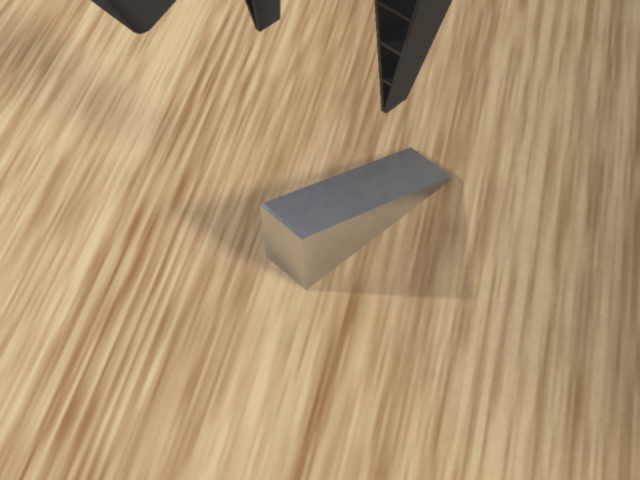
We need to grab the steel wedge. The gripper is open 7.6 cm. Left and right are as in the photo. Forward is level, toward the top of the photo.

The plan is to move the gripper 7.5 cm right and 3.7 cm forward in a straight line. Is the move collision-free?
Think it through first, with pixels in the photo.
Path of the gripper's tip: (328, 62) to (488, 5)
Height above the table: 9.6 cm to 9.6 cm
Nothing is in the way.
Answer: Yes.
